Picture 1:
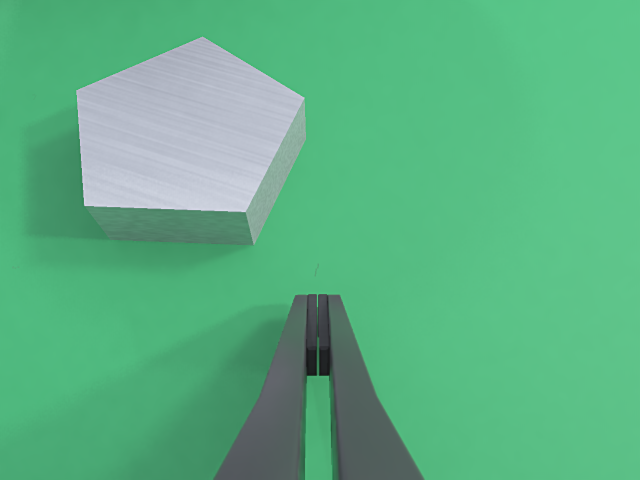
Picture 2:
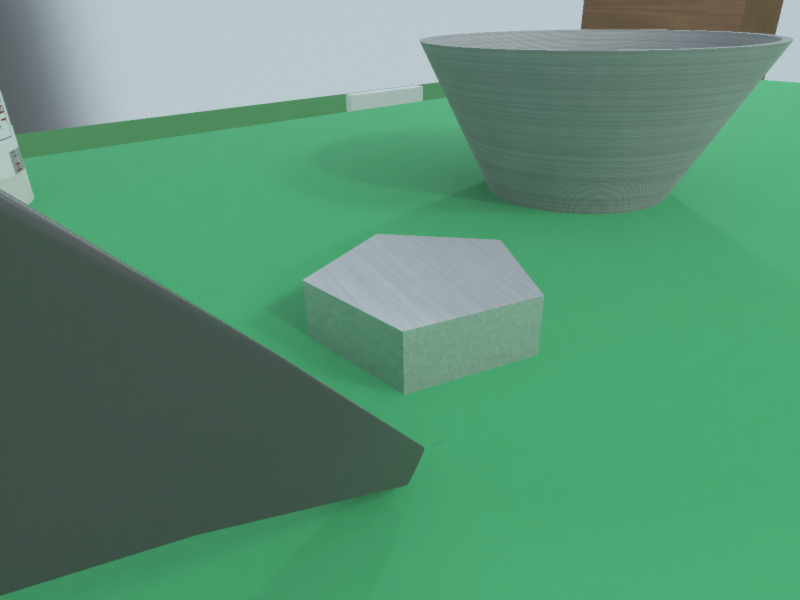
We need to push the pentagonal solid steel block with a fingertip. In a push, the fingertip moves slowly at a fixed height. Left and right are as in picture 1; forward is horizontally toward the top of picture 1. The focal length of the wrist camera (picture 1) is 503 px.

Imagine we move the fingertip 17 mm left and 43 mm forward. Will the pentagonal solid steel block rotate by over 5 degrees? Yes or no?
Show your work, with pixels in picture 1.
The push goes from (317, 306) to (256, 163).
In picture 1, it goes mostly up.
The center of mass is at (191, 143). Projected to the push's height, it's at (194, 152).
The push's line passes right of the center of mass.
Pushing up, right of the center of mass, turns it counterclockwise.
Answer: Yes

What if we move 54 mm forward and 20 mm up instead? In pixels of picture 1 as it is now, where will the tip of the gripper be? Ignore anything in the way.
(317, 82)
